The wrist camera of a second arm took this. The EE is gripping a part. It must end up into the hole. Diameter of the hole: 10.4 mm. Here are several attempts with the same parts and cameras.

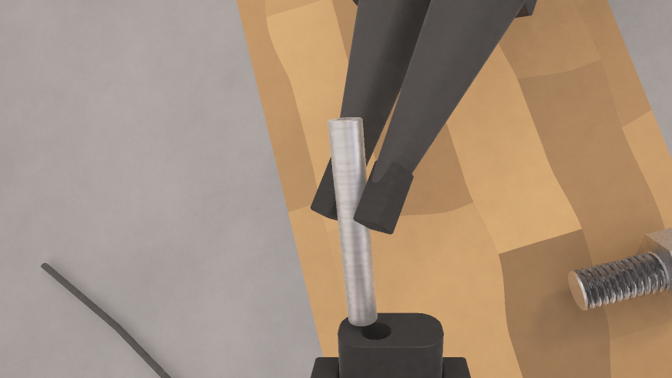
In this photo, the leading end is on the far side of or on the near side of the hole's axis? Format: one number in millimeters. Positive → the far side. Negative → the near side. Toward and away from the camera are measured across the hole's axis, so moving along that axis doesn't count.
4.0
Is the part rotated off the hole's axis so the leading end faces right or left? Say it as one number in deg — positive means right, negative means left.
3
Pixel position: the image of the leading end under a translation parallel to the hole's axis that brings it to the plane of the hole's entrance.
(363, 324)
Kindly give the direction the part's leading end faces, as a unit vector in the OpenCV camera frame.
[0.05, 0.94, 0.35]

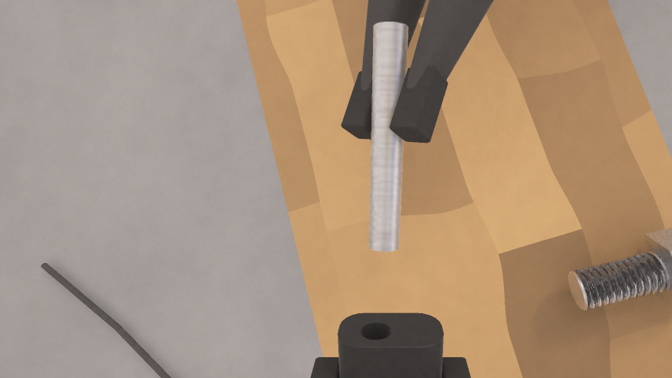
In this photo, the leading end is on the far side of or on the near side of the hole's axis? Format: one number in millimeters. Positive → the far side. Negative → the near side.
4.6
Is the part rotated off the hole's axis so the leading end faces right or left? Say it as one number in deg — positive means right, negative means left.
-2
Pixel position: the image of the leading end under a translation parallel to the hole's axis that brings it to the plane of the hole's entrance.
(384, 323)
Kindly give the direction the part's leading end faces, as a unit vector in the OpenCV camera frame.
[-0.03, 0.97, 0.24]

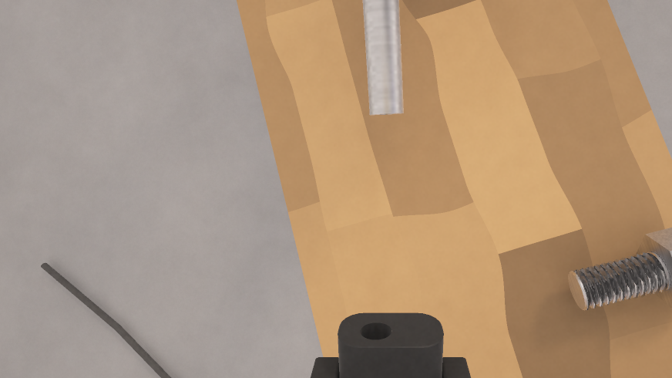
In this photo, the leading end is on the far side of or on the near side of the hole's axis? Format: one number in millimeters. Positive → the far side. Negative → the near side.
2.6
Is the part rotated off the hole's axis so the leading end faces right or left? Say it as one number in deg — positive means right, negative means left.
3
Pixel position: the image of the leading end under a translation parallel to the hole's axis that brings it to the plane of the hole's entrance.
(387, 326)
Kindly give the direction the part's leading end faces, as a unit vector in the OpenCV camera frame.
[0.05, 0.97, 0.24]

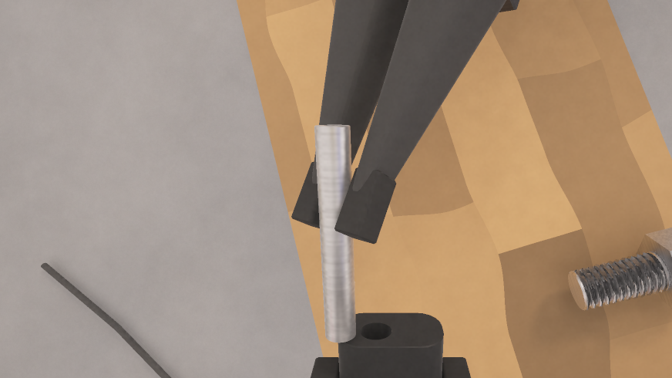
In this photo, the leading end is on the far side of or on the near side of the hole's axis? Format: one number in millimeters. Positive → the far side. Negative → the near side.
-2.2
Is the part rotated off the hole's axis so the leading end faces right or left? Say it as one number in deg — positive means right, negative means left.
0
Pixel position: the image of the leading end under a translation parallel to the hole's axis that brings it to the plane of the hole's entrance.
(340, 336)
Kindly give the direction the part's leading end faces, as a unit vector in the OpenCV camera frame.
[0.00, 0.96, 0.28]

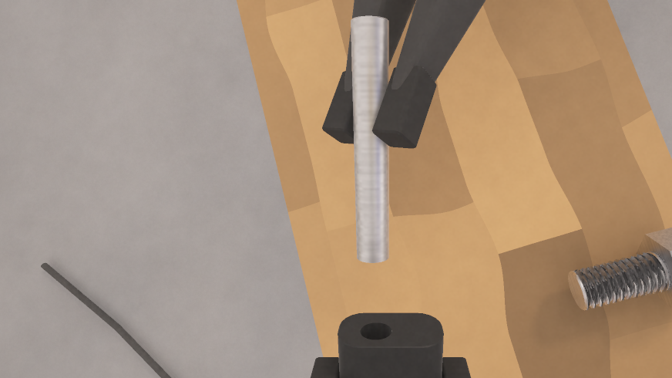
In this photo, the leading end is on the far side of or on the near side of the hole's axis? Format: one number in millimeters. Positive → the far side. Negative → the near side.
-2.8
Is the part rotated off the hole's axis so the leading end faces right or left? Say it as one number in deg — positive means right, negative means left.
0
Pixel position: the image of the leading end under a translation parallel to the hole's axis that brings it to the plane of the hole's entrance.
(374, 335)
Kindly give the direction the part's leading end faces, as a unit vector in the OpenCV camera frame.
[0.00, 0.96, 0.28]

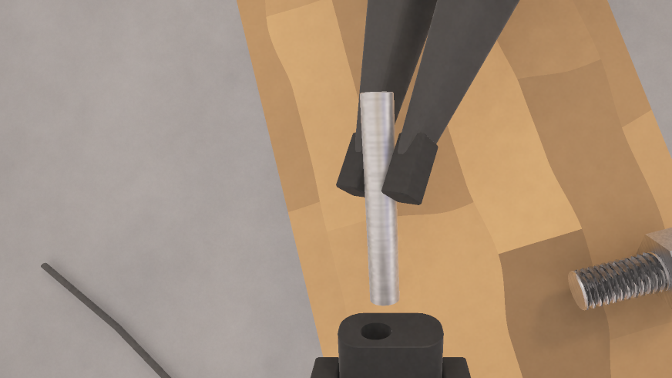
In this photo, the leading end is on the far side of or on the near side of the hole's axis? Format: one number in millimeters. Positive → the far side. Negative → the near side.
3.7
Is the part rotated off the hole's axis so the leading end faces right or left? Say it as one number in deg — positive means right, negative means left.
2
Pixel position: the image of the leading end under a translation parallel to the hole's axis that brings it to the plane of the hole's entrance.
(384, 324)
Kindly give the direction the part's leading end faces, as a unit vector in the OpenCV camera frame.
[0.03, 0.96, 0.26]

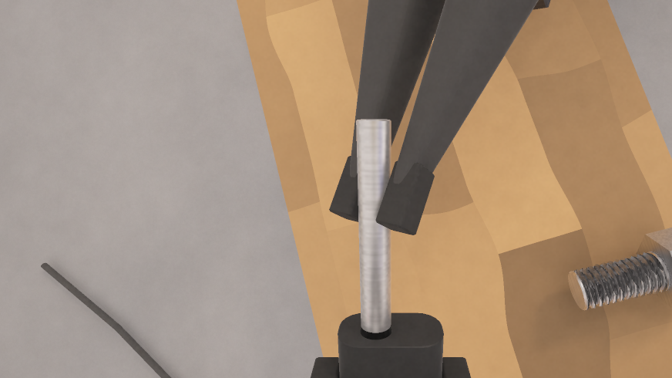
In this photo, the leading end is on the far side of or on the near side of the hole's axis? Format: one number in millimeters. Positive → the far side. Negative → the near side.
0.0
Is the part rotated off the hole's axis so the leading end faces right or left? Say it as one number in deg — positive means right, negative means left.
0
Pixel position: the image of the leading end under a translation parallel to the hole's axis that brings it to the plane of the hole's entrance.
(376, 330)
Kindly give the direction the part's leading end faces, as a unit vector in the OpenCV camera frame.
[0.00, 0.96, 0.28]

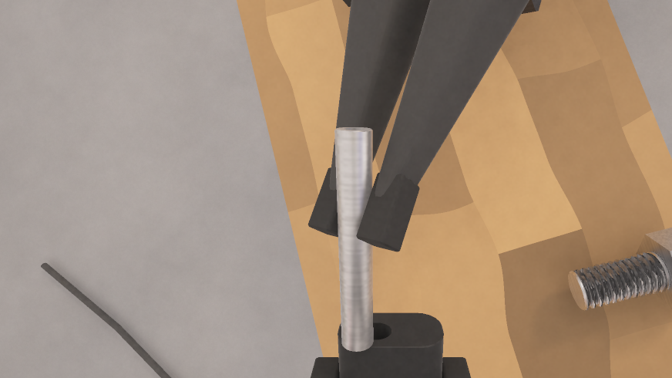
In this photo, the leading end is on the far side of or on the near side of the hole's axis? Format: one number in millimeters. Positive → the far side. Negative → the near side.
-6.3
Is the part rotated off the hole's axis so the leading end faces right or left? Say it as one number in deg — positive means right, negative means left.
-1
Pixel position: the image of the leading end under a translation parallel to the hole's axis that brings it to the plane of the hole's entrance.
(357, 342)
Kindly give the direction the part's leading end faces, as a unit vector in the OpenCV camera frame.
[-0.01, 0.95, 0.33]
